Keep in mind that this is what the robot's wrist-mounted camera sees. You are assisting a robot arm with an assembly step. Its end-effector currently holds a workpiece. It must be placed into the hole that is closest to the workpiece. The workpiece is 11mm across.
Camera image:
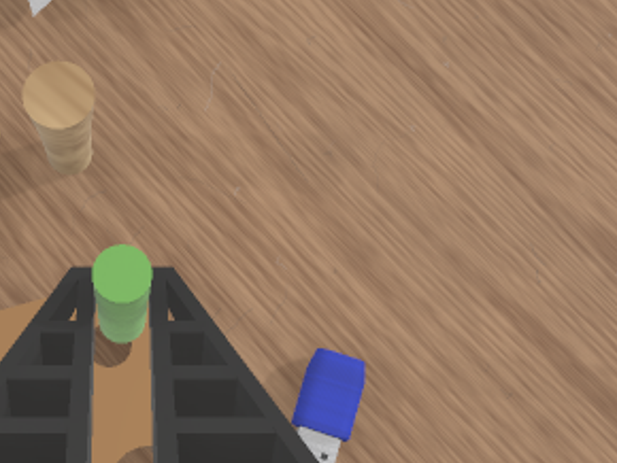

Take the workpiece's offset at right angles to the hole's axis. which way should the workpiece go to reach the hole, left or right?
left

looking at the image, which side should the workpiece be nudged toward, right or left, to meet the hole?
left
